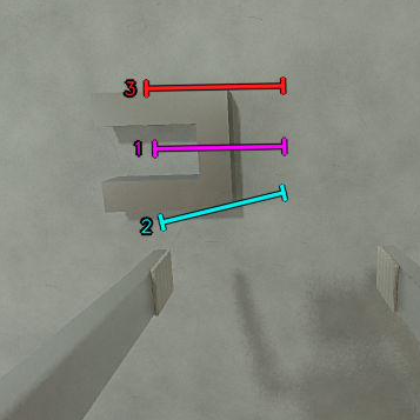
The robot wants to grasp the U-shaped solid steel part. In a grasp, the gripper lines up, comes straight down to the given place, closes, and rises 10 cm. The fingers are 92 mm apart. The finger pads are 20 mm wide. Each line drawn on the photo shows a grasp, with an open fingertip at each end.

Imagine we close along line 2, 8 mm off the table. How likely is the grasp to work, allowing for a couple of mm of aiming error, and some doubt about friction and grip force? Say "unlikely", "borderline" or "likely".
unlikely
